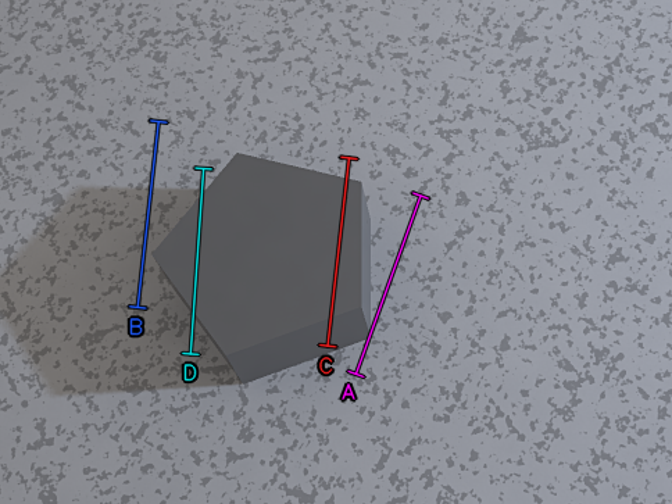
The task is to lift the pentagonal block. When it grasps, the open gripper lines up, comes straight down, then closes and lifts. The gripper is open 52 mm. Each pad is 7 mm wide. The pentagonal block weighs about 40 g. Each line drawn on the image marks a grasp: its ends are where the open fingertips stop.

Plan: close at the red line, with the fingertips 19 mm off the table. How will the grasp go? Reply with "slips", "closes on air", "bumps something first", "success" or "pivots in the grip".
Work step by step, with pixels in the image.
Open fingertips: (327, 345) and (349, 158)
Way in: clear.
The fingers overlap it by 3 mm from their tips.
Width at the pads: 39 mm
Once gripped, the pads press on it about 20° from head-on.
Weight: about 40 g
Center of mass: (274, 265), 18 mm horizontally from the middle of where it's gripped
The pads can hold that.
Answer: success
